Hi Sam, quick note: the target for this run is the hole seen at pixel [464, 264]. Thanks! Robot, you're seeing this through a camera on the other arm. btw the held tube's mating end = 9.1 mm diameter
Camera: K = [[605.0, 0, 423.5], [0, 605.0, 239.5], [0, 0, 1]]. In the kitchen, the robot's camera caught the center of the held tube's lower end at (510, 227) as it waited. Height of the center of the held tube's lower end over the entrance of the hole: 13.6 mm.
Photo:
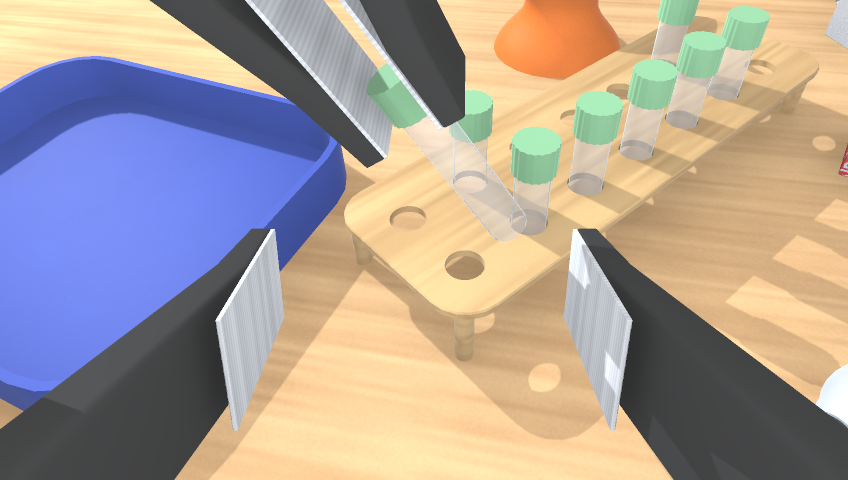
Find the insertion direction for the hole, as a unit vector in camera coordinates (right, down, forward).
[0.05, 0.70, 0.71]
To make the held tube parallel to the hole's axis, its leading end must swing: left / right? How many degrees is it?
31 degrees left
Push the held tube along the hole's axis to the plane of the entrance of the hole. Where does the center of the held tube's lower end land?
(507, 266)
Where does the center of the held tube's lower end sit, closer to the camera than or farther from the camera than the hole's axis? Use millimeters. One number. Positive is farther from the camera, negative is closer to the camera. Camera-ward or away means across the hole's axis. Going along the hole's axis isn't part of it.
0
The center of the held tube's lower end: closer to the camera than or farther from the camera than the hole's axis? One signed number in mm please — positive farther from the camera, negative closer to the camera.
0
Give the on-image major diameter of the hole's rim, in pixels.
40
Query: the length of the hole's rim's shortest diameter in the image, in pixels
30
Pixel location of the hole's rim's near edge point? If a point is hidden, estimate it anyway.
(463, 280)
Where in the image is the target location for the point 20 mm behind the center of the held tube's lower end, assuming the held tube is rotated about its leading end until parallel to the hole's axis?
(515, 158)
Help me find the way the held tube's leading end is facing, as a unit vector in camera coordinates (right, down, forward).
[0.56, 0.60, 0.57]
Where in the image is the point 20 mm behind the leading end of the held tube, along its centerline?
(465, 169)
